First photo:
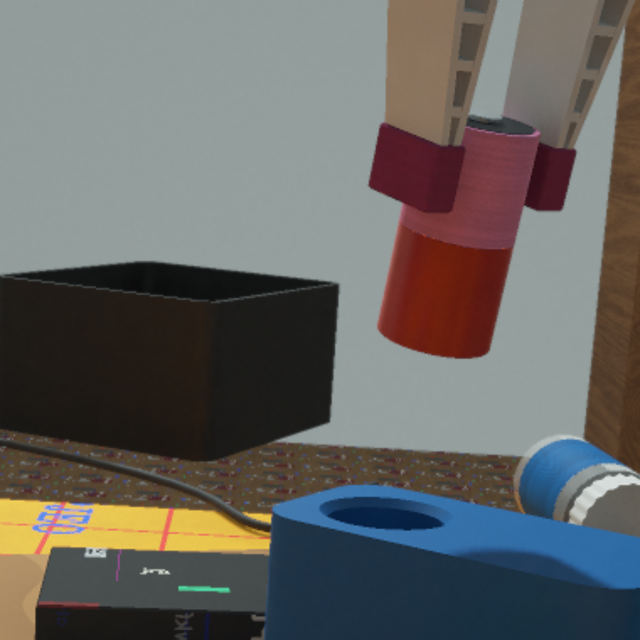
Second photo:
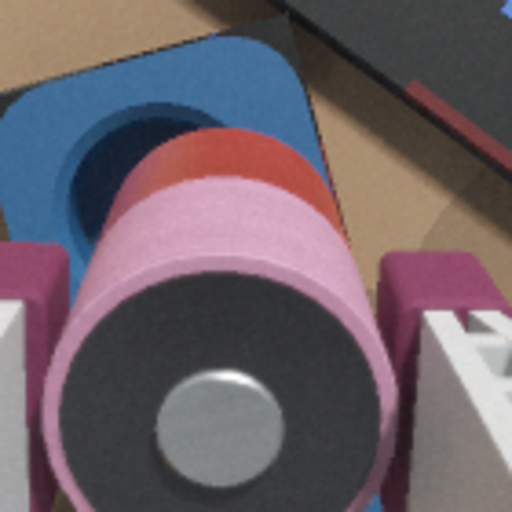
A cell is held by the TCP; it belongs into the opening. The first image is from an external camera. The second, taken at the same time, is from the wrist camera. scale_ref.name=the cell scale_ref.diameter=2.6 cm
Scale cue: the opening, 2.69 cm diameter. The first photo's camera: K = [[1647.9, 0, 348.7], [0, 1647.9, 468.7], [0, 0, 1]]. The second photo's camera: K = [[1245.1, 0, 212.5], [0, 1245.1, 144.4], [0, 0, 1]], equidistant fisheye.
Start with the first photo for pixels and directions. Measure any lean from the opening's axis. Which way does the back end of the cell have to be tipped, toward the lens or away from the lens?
Away from the lens
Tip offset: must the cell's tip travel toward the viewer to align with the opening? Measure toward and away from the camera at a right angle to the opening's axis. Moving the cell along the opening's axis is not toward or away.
yes
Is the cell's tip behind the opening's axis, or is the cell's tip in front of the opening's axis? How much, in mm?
behind, 4.4 mm
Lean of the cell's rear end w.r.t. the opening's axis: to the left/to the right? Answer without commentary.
right
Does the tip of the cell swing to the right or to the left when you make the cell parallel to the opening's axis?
right
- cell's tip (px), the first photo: (433, 338)
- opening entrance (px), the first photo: (386, 512)
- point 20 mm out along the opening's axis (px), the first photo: (393, 426)
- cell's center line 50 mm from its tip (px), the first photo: (481, 119)
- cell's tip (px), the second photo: (224, 242)
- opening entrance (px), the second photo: (159, 210)
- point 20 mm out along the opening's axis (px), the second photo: (154, 216)
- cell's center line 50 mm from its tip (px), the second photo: (220, 425)
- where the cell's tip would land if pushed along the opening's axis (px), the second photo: (218, 226)
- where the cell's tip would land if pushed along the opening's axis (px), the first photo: (419, 511)
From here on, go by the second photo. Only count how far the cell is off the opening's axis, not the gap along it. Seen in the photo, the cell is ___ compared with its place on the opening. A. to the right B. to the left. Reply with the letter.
A
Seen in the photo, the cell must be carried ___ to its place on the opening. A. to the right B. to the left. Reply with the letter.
B
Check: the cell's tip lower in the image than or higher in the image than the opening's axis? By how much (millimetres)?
lower, 2.2 mm
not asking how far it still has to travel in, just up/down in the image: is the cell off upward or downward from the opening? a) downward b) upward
a
